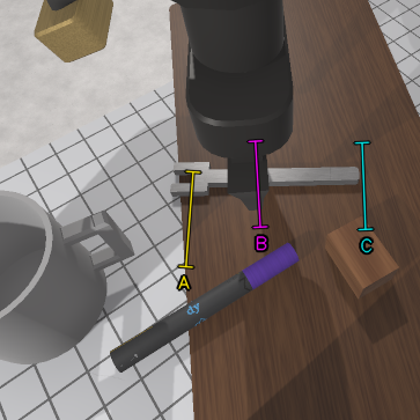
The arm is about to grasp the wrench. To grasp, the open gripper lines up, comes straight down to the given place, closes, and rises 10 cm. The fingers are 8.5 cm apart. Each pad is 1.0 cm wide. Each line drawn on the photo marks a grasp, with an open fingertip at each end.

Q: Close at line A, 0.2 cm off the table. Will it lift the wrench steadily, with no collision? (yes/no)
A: no
